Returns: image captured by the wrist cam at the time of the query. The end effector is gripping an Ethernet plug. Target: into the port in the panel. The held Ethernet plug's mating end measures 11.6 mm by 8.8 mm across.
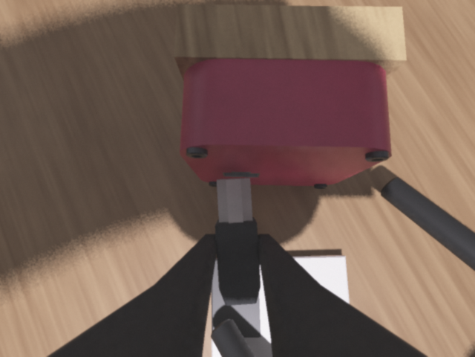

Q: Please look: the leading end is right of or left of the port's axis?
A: Left
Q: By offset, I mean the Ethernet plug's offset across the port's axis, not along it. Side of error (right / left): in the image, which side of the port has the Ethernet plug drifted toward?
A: Left
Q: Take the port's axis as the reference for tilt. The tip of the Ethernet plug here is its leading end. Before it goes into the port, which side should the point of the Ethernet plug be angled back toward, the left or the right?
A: It should be angled back toward the right.
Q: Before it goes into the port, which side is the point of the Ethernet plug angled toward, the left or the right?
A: It's angled toward the left.
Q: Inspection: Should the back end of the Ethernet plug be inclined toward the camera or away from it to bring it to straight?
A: The back end should be inclined 11° toward the camera.
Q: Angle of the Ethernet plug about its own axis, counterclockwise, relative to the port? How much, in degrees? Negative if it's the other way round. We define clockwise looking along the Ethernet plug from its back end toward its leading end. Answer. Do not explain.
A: -1
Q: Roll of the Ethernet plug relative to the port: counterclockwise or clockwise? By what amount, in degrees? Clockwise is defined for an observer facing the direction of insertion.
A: Clockwise, 1°
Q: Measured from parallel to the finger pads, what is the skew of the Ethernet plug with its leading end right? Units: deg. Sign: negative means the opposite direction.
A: -4
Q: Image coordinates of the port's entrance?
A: (241, 174)
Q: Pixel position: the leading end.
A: (233, 178)
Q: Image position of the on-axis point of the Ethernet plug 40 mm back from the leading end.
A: (240, 290)
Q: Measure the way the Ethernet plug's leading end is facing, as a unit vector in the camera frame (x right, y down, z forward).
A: [-0.06, -1.00, -0.01]
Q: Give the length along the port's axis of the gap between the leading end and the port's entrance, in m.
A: 0.0020 m
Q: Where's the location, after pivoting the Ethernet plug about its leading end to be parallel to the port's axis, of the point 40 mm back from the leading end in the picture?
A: (230, 297)
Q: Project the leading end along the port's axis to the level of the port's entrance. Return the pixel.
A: (233, 172)
